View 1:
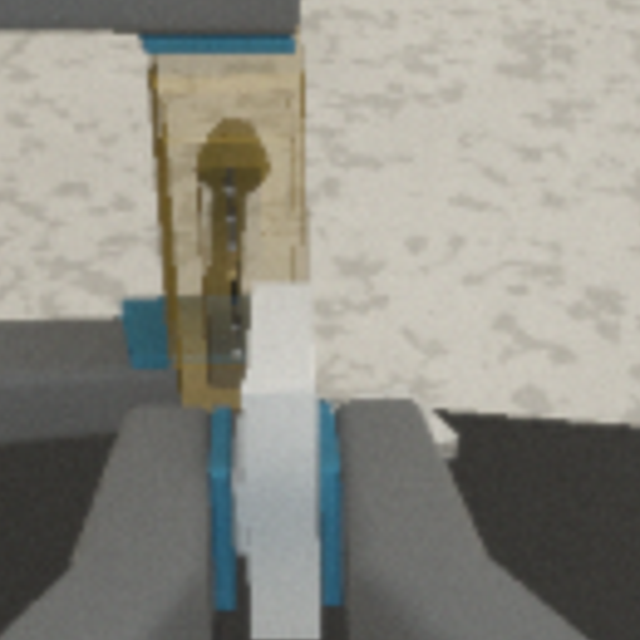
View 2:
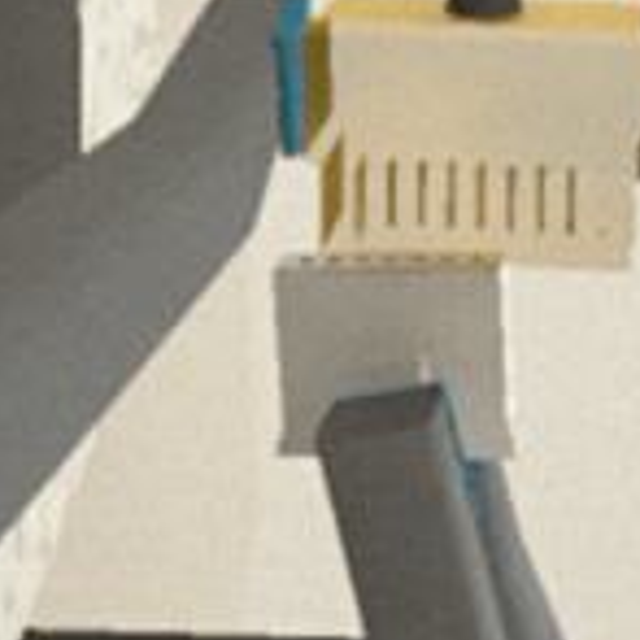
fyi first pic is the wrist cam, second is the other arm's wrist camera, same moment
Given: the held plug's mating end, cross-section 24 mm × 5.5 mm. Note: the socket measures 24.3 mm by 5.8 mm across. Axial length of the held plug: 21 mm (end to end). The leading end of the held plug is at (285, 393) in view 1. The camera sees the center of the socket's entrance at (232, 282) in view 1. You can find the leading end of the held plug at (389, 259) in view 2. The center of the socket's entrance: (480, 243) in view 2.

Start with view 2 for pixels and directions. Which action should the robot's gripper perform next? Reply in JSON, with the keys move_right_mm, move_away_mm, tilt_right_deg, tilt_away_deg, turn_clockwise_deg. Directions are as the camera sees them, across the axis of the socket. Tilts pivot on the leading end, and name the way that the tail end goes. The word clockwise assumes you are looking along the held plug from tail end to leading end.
{"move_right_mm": 9.3, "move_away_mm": -5.9, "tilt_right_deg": -3, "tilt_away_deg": 3, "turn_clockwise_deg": 0}
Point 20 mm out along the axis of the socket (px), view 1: (232, 406)
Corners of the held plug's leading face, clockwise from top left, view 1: (252, 282), (312, 281), (316, 496), (260, 497)
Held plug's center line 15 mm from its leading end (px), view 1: (283, 483)
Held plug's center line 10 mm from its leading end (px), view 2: (394, 349)
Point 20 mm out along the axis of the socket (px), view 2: (477, 426)
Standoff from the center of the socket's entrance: 4.2 mm
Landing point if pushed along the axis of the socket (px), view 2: (389, 221)
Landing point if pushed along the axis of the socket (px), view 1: (284, 368)
